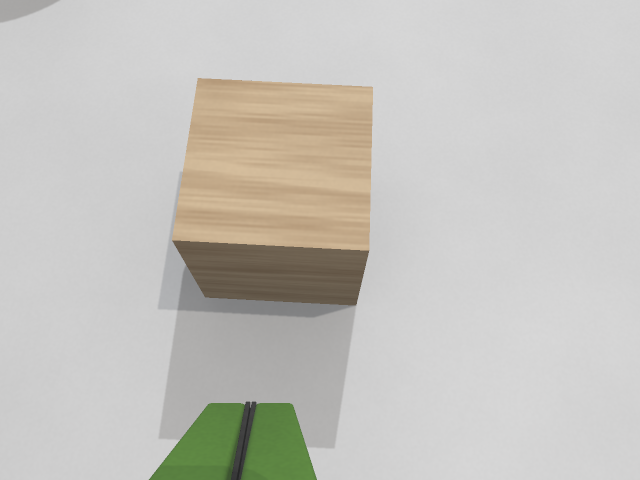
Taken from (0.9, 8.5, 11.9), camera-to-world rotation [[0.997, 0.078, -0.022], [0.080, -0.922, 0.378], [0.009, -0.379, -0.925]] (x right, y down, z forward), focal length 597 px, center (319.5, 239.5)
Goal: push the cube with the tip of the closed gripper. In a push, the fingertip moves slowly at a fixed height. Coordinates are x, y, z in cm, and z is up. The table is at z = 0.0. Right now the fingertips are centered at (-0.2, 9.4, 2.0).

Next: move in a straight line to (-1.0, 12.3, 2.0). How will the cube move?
It slides, and turns clockwise by about 5° (seen from above).
